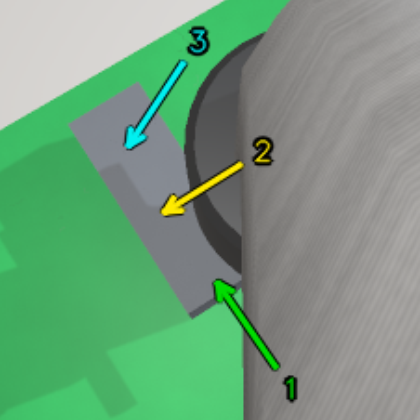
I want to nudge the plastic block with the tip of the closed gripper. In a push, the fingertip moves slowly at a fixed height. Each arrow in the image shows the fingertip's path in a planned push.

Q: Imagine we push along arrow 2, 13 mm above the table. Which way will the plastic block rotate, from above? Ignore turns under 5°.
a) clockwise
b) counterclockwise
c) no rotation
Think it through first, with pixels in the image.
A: The push goes from (240, 165) to (165, 211).
In the image, it goes mostly left.
The center of mass is at (166, 206). Projected to the push's height, it's at (167, 210).
The push's line passes through the center of mass.
Pushing left, through the center of mass, slides it with almost no turn.
Answer: c
